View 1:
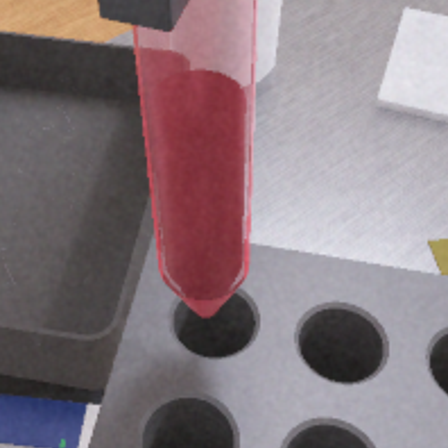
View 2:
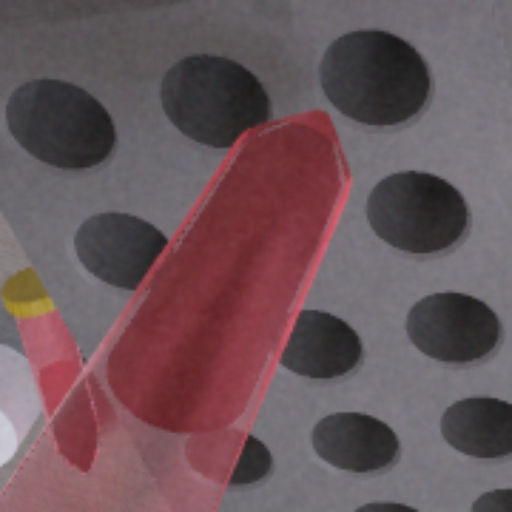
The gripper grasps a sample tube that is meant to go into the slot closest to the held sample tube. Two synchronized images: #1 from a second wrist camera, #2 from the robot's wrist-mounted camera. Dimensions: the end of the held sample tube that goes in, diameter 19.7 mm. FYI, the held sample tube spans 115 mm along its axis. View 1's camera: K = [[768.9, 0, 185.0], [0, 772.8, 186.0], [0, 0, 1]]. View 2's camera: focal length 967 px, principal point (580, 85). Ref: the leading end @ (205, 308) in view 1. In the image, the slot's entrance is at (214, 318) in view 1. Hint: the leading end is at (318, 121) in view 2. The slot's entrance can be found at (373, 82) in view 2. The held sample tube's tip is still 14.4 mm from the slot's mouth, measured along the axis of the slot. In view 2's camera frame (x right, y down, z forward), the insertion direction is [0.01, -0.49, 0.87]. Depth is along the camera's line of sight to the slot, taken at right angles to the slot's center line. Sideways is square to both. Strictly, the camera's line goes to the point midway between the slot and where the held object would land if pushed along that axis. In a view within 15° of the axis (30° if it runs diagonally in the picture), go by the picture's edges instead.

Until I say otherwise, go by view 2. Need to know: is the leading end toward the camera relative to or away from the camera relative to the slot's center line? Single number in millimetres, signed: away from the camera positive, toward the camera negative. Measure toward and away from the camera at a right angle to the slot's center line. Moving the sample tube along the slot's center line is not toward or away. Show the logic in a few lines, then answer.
View 2: leading end at (318, 121), slot at (373, 82)
View 1: leading end at (205, 308), slot at (214, 318)
Let g be the gap along the axis, d the offset away from view 2's camera, and s the offset to the right in view 2
s ≈ -6.1 mm
In view 2 it looks 10.0 mm out along the axis: 0.52 g + 0.85 d + 0.03 s = 10.0
In view 1 it looks 2.2 mm out along the axis: 0.53 g - 0.59 d + 0.6 s = 2.2
Solving: g = 14.5 mm, d = 3.1 mm
=> +3.1
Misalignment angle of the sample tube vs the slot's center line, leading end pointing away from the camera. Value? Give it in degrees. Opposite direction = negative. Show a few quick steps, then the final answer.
Leading end at (318, 121)
50 mm back along its center line: (218, 306)
If it were straight, that would be at (222, 319)
The difference has a component of 10.3 px toward the camera
At about 5.6 px/mm, that's 10.3 / 5.6 = 1.8 mm
Its tail end leans asin(1.8 / 50) = 2° that way, so its leading end points away from the camera
=> +2
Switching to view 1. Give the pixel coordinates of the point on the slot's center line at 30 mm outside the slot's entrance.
(217, 245)
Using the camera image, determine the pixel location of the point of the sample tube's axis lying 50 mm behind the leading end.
(199, 156)
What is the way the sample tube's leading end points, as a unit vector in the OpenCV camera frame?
[0.04, 0.68, 0.73]
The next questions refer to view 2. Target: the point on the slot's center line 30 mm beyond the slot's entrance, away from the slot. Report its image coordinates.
(336, 171)
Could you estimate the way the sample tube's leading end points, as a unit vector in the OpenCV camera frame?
[0.02, -0.45, 0.89]
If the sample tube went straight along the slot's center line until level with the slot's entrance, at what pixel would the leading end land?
(337, 82)
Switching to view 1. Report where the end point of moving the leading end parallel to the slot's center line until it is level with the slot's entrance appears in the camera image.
(204, 340)
